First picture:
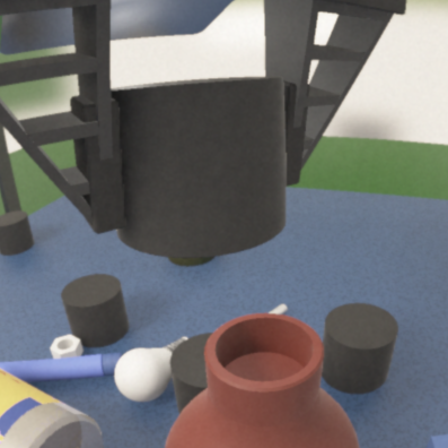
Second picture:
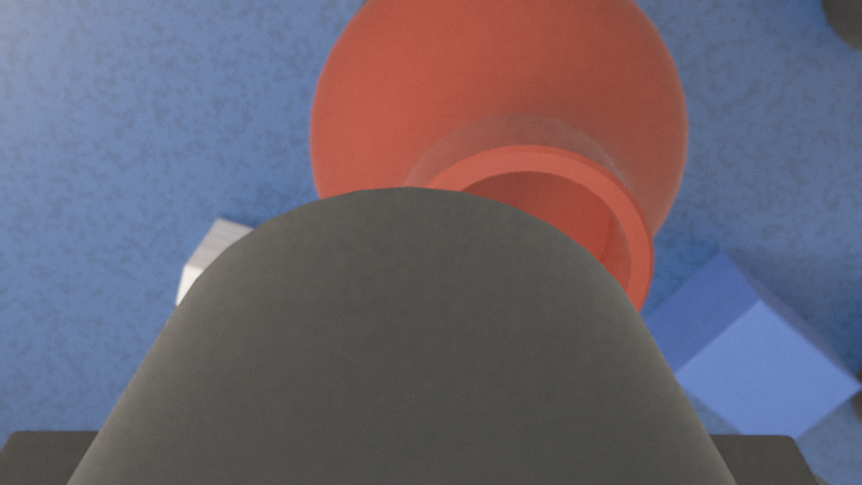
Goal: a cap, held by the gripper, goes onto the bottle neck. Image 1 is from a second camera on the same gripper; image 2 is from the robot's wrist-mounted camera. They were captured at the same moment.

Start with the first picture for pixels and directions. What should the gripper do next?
Swing the cap's tail end 3° closer to the camera, pivoting on its leading end. Shift the cap 13.8 mm right and 1.5 mm farther from the camera. Then guide it straight on.
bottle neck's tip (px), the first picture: (264, 346)
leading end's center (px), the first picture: (201, 222)
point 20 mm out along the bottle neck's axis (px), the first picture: (264, 283)
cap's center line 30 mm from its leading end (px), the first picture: (190, 83)
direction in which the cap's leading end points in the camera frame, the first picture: [0.07, 0.93, 0.36]
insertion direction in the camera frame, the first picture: [0.09, 0.91, 0.40]
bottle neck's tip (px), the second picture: (521, 273)
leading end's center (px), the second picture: (407, 424)
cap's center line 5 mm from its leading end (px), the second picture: (406, 469)
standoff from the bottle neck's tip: 37.7 mm
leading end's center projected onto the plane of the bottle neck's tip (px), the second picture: (420, 223)
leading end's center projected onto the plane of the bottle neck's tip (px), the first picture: (212, 352)
